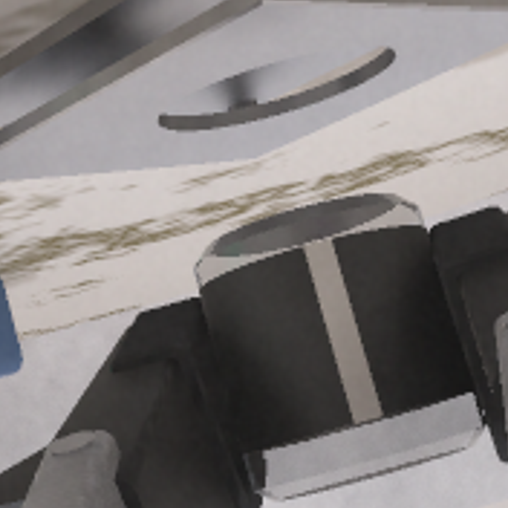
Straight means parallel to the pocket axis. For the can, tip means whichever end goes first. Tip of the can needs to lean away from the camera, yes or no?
No

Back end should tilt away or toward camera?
away

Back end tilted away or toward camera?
toward

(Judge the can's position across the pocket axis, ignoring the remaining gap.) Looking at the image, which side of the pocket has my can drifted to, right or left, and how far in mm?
Left, 1.8 mm

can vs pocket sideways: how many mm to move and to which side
1.8 mm, right

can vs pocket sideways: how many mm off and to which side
1.8 mm, left
